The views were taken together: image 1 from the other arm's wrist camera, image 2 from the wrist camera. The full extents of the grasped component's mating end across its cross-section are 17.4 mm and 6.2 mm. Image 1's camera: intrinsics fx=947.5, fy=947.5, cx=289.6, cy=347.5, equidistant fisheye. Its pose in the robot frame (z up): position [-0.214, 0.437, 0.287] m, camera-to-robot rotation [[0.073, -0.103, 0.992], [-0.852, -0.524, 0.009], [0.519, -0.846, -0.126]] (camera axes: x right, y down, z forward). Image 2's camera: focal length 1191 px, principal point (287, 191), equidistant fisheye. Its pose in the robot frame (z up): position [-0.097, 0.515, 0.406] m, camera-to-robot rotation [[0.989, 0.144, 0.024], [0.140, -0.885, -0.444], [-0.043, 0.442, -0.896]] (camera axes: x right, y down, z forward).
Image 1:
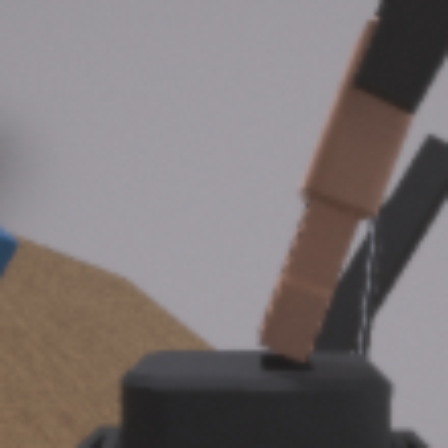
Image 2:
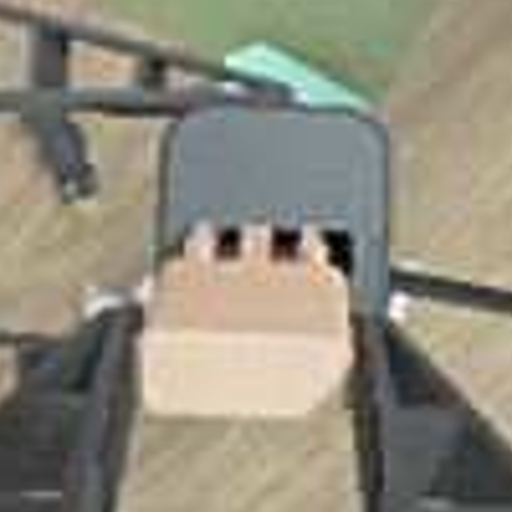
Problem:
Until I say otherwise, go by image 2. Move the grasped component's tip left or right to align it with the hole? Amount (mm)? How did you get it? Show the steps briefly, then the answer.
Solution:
Tip at (256, 246), hole at (285, 253)
Gap along the axis ≈ 2.4 mm
Pushed straight in, it lands at (256, 247)
Its miss has a component of 29.1 px left
Scale that way ≈ 7.57 px/mm
Offset = 29.1 / 7.57 = 3.8 mm
=> Right, 3.8 mm
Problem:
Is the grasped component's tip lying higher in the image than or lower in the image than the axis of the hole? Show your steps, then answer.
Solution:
Tip at (256, 246), hole at (285, 253)
Gap along the axis ≈ 2.4 mm
Pushed straight in, it lands at (256, 247)
Its miss has a component of 6.7 px up in the image
Scale that way ≈ 7.57 px/mm
Offset = 6.7 / 7.57 = 0.9 mm
=> Higher
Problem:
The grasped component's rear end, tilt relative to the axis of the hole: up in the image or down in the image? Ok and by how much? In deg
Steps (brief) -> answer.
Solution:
Tip at (256, 246)
30 mm back along its center line: (247, 335)
If it were straight, that would be at (258, 241)
The difference has a component of 94.9 px down in the image
At about 9.47 px/mm, that's 94.9 / 9.47 = 10.0 mm
Its rear end leans asin(10.0 / 30) = 19° that way, so its tip points up in the image
=> Down, 19 deg
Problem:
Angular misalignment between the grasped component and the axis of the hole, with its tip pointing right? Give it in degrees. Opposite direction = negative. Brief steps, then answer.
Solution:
Tip at (256, 246)
30 mm back along its center line: (247, 335)
If it were straight, that would be at (258, 241)
The difference has a component of 11.3 px left
At about 9.48 px/mm, that's 11.3 / 9.48 = 1.2 mm
Its rear end leans asin(1.2 / 30) = 2° that way, so its tip points right
=> 2
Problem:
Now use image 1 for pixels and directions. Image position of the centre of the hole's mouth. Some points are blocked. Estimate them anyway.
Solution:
(285, 361)
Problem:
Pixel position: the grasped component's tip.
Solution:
(280, 345)
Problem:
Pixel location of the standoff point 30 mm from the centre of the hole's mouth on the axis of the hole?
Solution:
(289, 130)
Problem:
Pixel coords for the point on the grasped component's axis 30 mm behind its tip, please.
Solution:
(365, 122)
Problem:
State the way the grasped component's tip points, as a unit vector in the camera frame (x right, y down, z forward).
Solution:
[-0.35, 0.93, 0.11]
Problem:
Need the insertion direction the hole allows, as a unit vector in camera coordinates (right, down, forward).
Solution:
[-0.02, 0.99, 0.10]
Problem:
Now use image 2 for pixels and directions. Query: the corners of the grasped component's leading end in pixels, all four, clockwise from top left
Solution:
(197, 221), (317, 226), (315, 271), (196, 266)
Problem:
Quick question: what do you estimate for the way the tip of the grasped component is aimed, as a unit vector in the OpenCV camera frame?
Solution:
[0.01, -0.27, 0.96]
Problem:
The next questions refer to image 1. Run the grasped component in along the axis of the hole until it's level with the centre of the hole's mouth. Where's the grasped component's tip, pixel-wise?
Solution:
(280, 365)
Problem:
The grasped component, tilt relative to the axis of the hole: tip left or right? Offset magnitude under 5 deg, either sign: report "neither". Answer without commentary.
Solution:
Left
